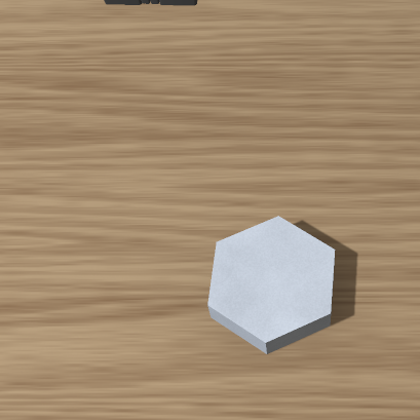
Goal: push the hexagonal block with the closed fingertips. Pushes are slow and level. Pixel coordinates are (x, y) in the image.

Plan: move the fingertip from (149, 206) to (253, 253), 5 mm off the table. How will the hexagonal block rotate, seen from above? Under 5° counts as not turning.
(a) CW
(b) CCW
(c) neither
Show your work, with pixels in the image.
In the image, it goes mostly right.
The center of mass is at (272, 283).
The push's line passes above the center of mass.
Pushing right, above the center of mass, turns it clockwise.
Answer: a
